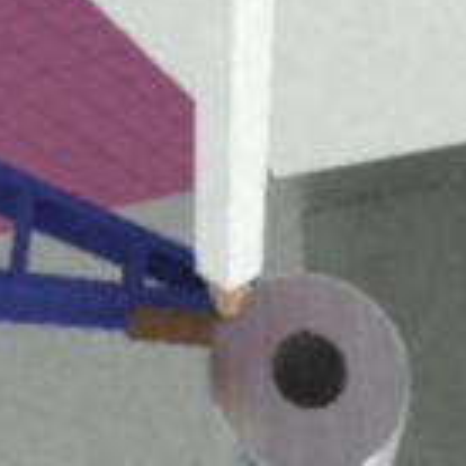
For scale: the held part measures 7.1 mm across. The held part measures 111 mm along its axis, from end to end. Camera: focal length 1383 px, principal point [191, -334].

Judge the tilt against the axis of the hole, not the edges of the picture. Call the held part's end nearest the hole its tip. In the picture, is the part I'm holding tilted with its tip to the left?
No
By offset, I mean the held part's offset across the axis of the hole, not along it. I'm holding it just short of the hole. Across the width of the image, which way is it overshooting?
To the left.
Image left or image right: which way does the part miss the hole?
Image left
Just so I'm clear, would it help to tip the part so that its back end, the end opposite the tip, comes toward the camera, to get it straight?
Yes
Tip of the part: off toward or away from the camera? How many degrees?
Toward, 3°
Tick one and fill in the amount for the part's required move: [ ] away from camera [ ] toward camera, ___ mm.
Toward camera, 0.8 mm
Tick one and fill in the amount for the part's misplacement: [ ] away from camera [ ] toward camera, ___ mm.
Away from camera, 0.8 mm
